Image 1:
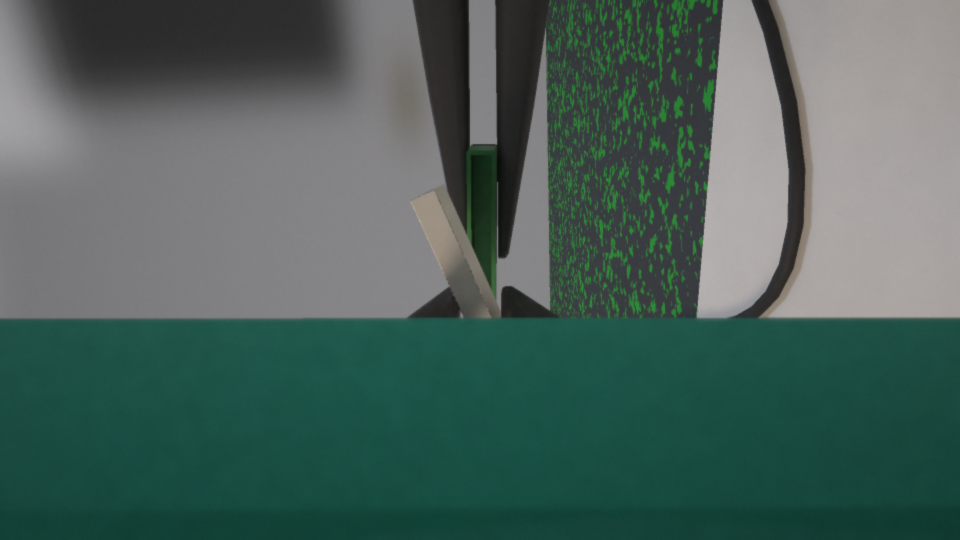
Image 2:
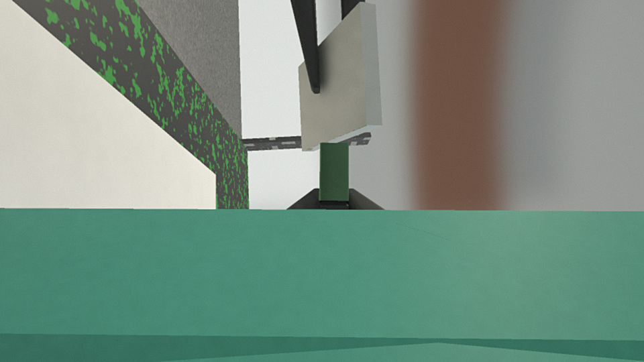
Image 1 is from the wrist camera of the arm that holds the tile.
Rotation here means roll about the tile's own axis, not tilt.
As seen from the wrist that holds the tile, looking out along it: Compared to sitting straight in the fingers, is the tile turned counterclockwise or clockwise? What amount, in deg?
Counterclockwise, 24°
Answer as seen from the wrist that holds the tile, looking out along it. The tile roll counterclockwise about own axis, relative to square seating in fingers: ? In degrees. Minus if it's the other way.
24
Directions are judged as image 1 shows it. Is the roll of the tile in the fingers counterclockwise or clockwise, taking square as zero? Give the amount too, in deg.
Counterclockwise, 24°
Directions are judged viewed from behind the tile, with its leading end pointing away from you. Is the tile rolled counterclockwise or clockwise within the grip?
Counterclockwise
